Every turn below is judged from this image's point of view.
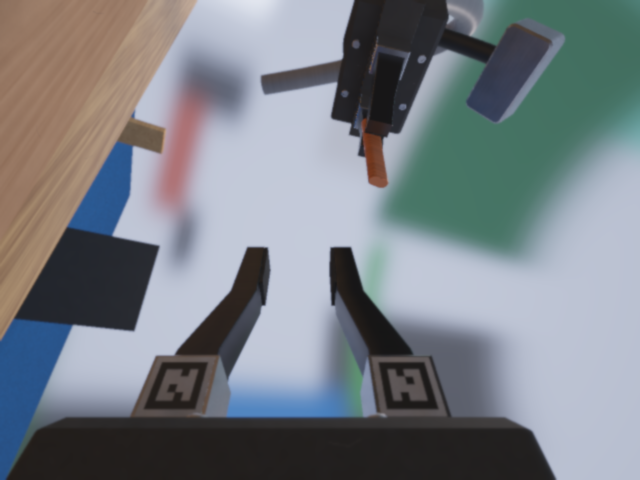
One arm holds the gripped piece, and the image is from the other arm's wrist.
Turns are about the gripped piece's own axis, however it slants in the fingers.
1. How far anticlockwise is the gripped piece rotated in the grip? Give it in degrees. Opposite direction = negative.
-17
